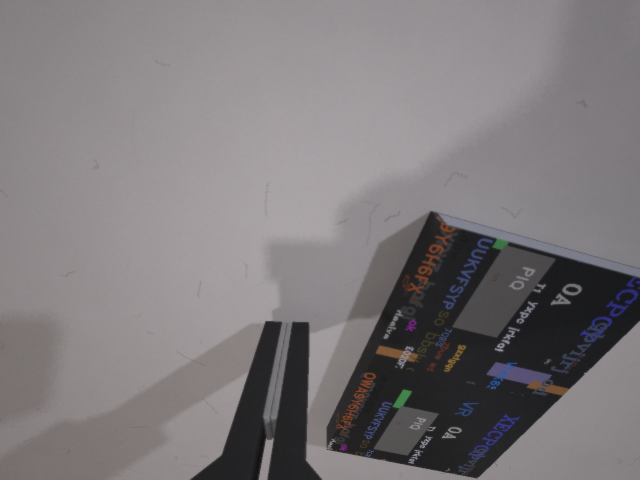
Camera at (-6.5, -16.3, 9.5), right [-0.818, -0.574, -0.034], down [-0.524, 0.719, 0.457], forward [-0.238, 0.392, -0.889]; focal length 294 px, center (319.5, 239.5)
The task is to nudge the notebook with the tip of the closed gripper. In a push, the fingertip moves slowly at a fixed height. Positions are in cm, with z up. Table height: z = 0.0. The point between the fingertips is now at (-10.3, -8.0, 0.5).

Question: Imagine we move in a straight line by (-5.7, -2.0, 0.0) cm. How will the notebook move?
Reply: It slides along with almost no turn.

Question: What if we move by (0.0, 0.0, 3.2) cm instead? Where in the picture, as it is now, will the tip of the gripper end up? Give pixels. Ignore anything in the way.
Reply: (274, 407)

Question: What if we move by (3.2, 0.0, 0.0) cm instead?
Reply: (217, 295)
